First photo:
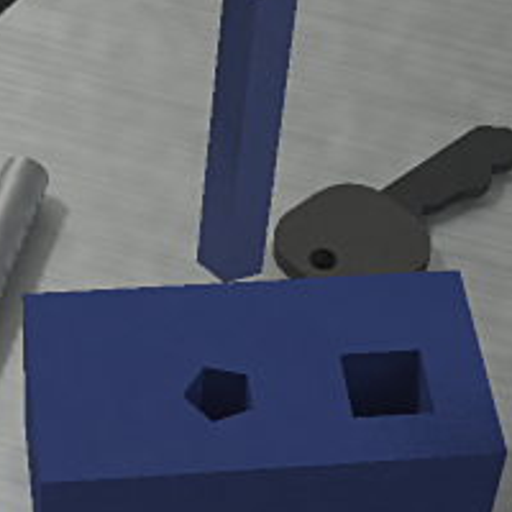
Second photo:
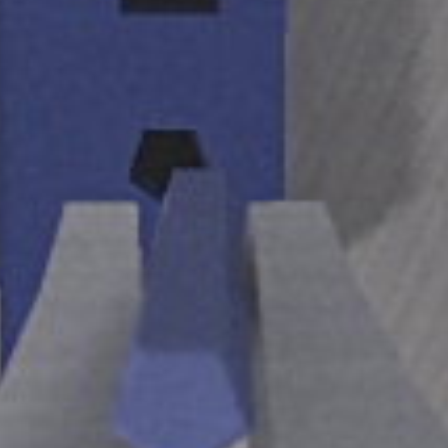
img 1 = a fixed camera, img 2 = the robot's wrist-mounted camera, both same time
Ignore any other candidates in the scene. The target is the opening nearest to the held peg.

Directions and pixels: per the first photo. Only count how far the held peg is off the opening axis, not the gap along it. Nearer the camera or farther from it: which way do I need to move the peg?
Farther from it.
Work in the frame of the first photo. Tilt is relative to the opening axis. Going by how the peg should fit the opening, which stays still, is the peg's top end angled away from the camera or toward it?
The top end is angled 5.5 degrees away from the camera.
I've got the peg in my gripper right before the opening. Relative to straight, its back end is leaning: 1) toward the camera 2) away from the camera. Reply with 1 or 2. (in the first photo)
2
